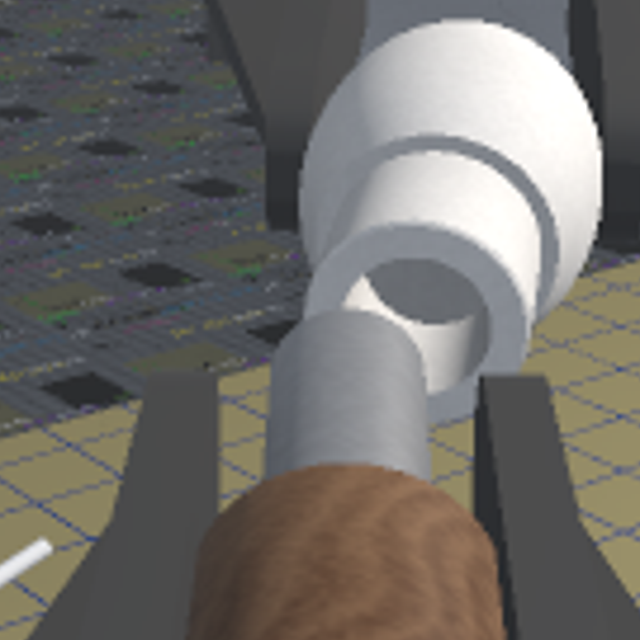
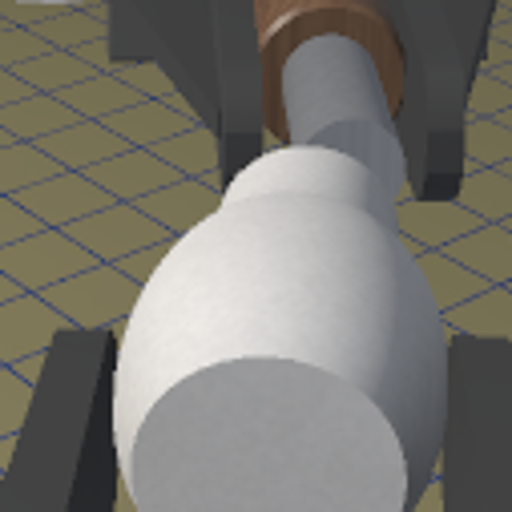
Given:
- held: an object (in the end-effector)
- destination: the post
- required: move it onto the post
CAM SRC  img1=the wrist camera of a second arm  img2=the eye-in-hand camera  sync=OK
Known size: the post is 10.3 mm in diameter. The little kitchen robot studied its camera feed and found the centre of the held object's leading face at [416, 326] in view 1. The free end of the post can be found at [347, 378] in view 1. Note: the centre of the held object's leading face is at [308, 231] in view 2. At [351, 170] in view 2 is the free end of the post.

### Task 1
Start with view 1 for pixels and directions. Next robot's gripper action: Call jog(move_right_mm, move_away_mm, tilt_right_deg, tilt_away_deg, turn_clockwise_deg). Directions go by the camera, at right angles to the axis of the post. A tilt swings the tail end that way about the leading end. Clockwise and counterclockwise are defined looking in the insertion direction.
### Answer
jog(-4.7, -1.6, -8, -1, 0)
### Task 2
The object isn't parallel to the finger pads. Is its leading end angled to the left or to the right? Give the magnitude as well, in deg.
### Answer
left, 4°
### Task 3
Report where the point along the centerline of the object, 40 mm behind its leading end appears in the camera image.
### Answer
[465, 135]
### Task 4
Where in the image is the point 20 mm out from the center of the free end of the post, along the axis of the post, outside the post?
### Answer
[349, 256]
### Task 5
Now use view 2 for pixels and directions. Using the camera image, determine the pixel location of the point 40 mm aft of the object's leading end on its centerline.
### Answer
[270, 464]
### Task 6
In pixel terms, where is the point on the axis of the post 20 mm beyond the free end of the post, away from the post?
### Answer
[372, 258]
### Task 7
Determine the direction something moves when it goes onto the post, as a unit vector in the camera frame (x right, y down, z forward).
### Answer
[-0.06, -0.47, 0.88]
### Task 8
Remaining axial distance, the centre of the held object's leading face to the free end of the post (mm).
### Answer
10.9 mm
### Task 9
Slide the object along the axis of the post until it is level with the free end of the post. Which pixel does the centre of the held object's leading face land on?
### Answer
[300, 185]
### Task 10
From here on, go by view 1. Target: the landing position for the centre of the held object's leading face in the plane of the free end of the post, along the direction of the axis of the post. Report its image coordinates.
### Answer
[420, 397]
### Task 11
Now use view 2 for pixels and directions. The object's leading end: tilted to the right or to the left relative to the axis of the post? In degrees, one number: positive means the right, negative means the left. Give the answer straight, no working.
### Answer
+8
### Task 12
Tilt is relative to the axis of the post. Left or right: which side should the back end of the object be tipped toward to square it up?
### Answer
Right
